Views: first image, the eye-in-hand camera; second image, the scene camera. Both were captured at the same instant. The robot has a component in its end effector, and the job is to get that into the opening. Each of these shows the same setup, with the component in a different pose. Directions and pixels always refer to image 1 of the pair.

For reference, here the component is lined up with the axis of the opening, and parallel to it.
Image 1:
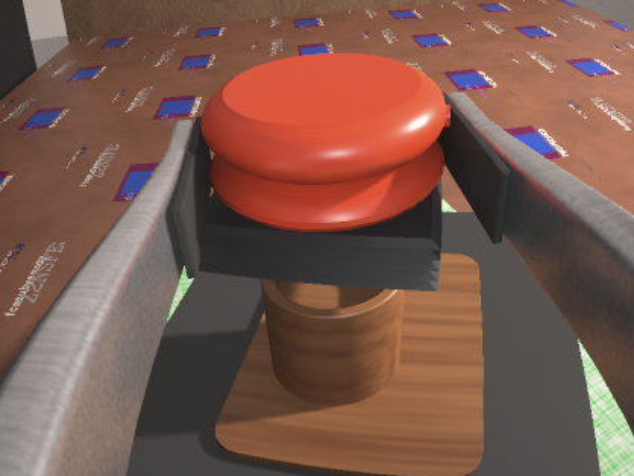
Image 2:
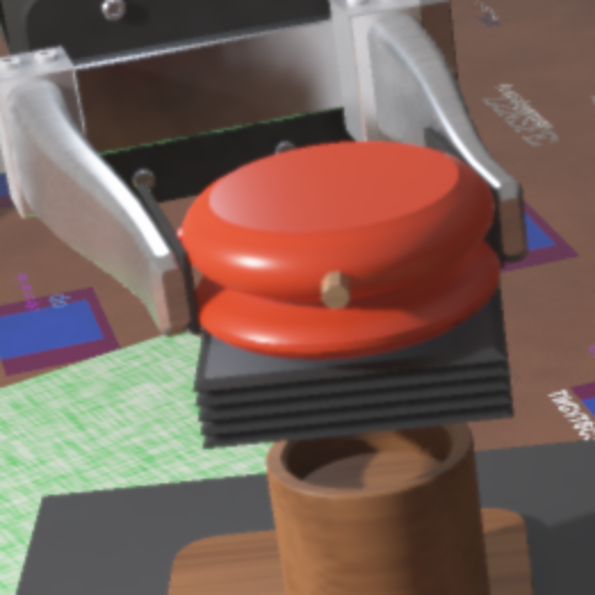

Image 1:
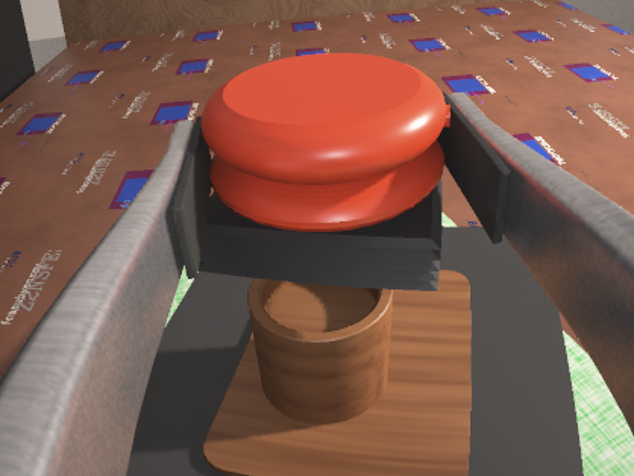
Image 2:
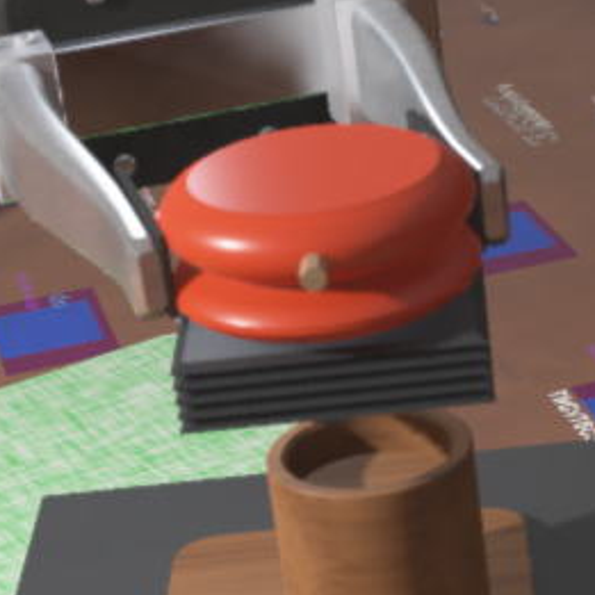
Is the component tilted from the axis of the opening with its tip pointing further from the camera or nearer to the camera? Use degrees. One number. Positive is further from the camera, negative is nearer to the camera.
0.0
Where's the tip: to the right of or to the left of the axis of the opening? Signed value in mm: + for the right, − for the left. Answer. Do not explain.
+3.8
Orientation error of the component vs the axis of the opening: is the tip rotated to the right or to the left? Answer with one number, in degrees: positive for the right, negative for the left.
0.0
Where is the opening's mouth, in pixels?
[319, 288]
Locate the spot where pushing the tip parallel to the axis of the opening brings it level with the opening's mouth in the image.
[332, 280]

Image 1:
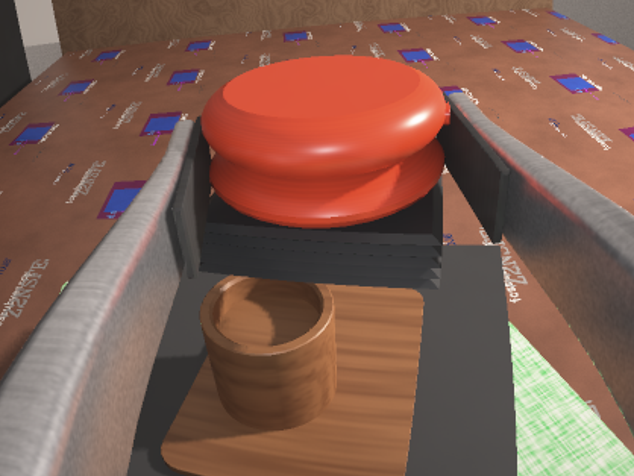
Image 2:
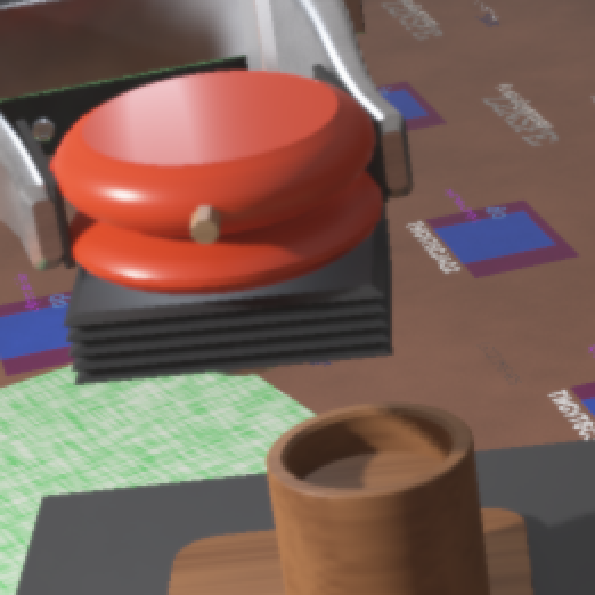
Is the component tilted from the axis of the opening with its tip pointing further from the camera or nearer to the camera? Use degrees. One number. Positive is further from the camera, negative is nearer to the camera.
-2.2
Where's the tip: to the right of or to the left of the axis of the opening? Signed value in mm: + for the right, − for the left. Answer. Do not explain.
+19.9
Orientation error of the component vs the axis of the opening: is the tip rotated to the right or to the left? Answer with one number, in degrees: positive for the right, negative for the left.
-0.1
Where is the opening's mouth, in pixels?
[266, 305]
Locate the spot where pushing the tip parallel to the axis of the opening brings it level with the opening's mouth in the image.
[334, 311]
